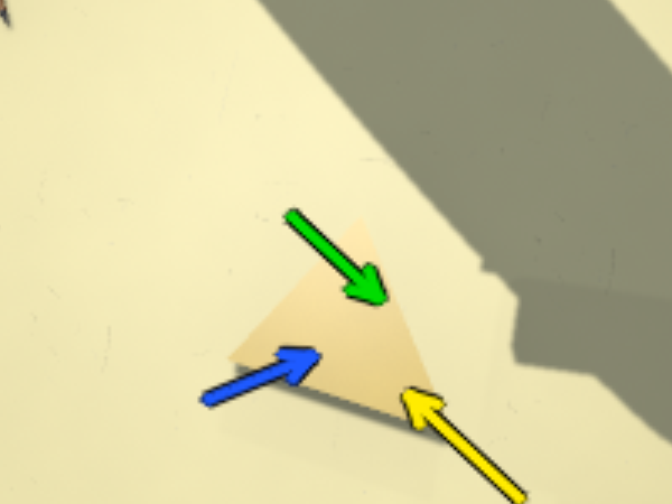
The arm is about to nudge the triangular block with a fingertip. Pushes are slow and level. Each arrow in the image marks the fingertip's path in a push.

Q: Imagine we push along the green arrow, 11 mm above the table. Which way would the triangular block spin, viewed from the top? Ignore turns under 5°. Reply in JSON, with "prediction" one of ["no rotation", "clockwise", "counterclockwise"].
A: {"prediction": "clockwise"}
